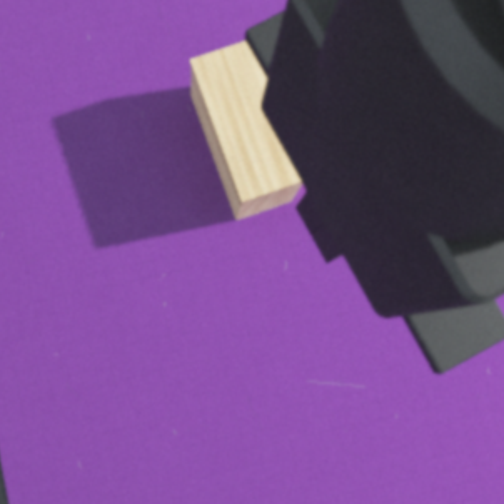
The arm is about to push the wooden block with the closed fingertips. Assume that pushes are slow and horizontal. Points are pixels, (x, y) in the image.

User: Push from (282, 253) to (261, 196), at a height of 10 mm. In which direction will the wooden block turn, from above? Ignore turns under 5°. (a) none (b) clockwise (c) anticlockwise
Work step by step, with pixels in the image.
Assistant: In the image, it goes mostly up.
The center of mass is at (243, 134). Projected to the push's height, it's at (241, 143).
The push's line passes through the center of mass.
Pushing up, through the center of mass, slides it with almost no turn.
Answer: a
